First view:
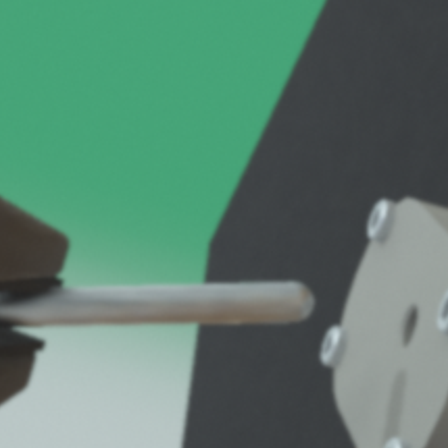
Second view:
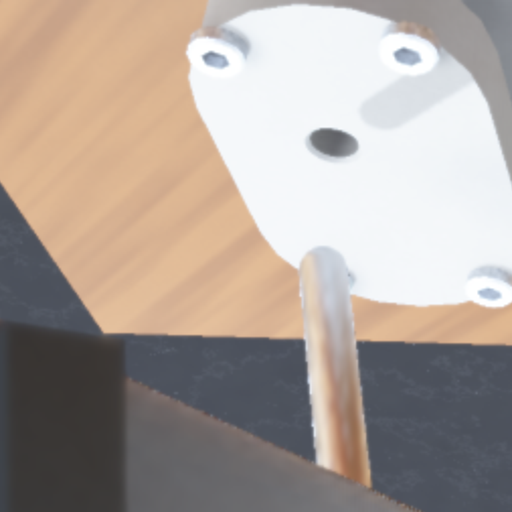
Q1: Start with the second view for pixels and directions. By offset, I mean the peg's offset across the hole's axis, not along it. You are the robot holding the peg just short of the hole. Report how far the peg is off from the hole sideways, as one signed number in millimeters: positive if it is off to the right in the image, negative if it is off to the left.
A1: +1 mm

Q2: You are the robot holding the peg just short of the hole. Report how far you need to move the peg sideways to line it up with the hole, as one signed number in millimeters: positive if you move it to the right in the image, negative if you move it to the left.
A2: -1 mm

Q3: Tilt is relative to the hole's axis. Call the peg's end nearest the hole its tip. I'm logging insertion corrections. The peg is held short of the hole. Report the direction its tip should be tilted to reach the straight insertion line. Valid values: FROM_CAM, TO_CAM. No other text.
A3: TO_CAM

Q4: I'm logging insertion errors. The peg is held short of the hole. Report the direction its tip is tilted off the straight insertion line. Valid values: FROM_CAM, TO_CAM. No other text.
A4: FROM_CAM

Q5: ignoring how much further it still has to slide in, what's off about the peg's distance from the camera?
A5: it's too far

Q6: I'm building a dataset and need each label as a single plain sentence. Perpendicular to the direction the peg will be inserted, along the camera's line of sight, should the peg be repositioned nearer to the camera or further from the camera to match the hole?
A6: It should be repositioned nearer to the camera.

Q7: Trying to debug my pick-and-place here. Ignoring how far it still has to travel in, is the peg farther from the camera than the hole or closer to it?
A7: Farther

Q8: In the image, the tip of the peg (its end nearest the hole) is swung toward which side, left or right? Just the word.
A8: left

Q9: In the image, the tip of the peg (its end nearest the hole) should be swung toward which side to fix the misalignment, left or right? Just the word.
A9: right

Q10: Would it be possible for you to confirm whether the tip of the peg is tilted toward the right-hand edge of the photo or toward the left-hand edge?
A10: It is tilted toward the left-hand edge.
